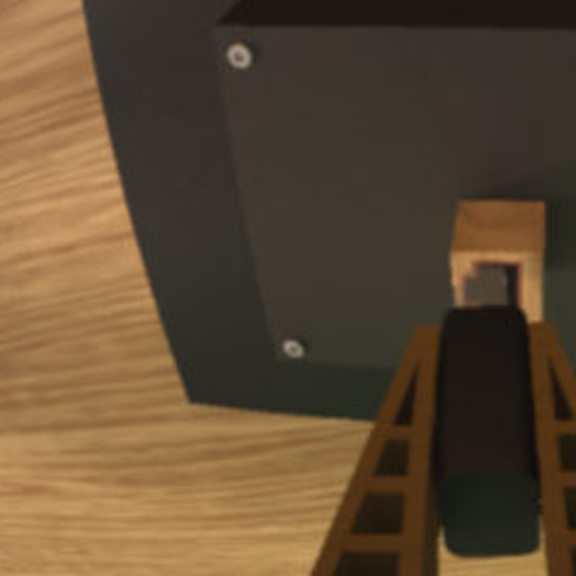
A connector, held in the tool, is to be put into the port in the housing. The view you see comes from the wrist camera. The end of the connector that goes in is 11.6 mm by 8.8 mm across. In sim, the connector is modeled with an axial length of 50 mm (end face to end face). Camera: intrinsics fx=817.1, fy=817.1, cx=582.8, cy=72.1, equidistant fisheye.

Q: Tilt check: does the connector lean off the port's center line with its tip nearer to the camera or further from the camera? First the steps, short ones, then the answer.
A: If it were straight, the connector would be seen about 40° from end-on
It's seen about 35° from end-on
Its rear end leans 40 - 35 = 5° nearer to the camera, so its tip points further from the camera
So: further

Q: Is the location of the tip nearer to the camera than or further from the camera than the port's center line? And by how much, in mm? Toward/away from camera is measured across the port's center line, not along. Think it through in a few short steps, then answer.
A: Tip at (487, 294), port at (498, 290)
Gap along the axis ≈ 7.3 mm
Pushed straight in, it lands at (489, 269)
Its miss has a component of 20.8 px nearer to the camera
Scale that way ≈ 4.25 px/mm
Offset = 20.8 / 4.25 = 4.9 mm
So: nearer, 4.9 mm

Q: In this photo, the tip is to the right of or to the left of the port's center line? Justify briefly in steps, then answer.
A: Tip at (487, 294), port at (498, 290)
Gap along the axis ≈ 7.3 mm
Pushed straight in, it lands at (489, 269)
Its miss has a component of 10.5 px to the left
Scale that way ≈ 5.48 px/mm
Offset = 10.5 / 5.48 = 1.9 mm
So: left

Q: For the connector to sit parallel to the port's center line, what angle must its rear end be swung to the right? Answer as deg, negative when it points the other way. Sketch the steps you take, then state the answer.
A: Tip at (487, 294)
30 mm back along its center line: (487, 413)
If it were straight, that would be at (475, 422)
The difference has a component of 11.5 px to the right
At about 6.96 px/mm, that's 11.5 / 6.96 = 1.7 mm
Its rear end leans asin(1.7 / 30) = 3° that way, so its tip points to the left
So: -3
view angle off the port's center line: 39°
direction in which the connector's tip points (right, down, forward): [-0.10, -0.34, 0.93]
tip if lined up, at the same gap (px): (496, 316)
